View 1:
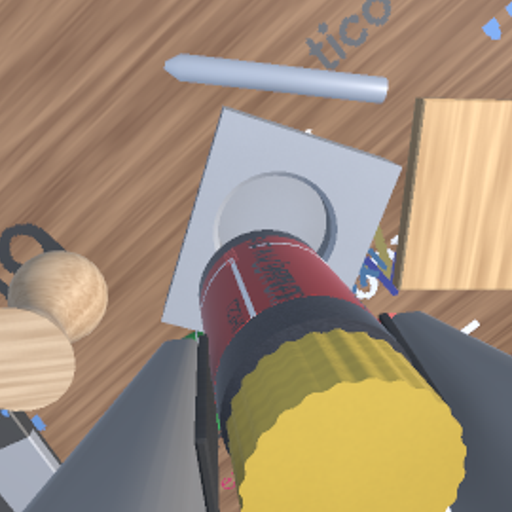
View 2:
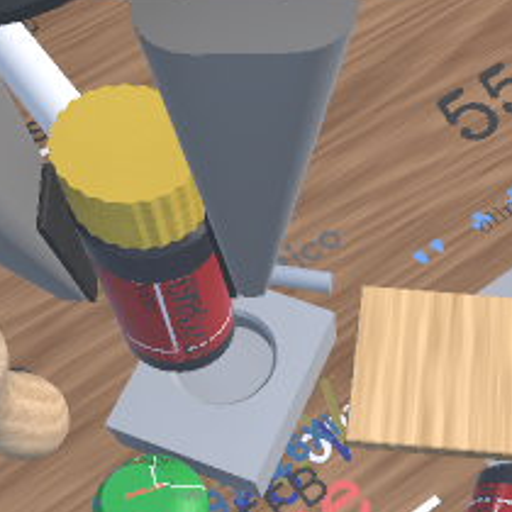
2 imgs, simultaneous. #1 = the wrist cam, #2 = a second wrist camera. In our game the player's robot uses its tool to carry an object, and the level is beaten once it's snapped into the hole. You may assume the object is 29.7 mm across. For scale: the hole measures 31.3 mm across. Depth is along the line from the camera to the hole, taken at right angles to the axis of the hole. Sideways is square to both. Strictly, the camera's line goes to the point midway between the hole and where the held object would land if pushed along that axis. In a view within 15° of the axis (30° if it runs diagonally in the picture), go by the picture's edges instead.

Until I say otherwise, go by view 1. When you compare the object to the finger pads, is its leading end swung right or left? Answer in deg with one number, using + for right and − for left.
-5
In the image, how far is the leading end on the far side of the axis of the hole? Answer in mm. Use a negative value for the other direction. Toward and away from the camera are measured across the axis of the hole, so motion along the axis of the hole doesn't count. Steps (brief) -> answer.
View 1: leading end at (262, 289), hole at (275, 233)
View 2: leading end at (180, 327), hole at (222, 355)
Let g be the gap along the axis, d the offset away from view 1's camera, and s the offset to the right in view 1
s ≈ -7.2 mm
In view 1 it looks 10.9 mm out along the axis: 0.32 g + 0.94 d + 0.08 s = 10.9
In view 2 it looks 10.5 mm out along the axis: 0.53 g - 0.84 d - 0.15 s = 10.5
Solving: g = 24.1 mm, d = 4.0 mm
=> 4.0
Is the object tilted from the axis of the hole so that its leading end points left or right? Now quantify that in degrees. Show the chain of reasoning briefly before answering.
Leading end at (262, 289)
50 mm back along its center line: (328, 424)
If it were straight, that would be at (294, 433)
The difference has a component of 35.2 px right
At about 7.19 px/mm, that's 35.2 / 7.19 = 4.9 mm
Its tail end leans asin(4.9 / 50) = 6° that way, so its leading end points left
=> 6° left
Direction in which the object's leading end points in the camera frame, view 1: [-0.15, -0.30, 0.94]
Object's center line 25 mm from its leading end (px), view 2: (163, 268)
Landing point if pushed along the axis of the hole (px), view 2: (201, 371)
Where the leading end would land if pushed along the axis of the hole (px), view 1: (254, 253)
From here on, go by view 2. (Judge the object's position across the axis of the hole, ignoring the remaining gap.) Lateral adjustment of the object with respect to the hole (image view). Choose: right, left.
Right
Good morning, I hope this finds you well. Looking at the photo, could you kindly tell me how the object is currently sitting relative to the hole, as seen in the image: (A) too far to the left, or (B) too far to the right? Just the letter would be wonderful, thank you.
A
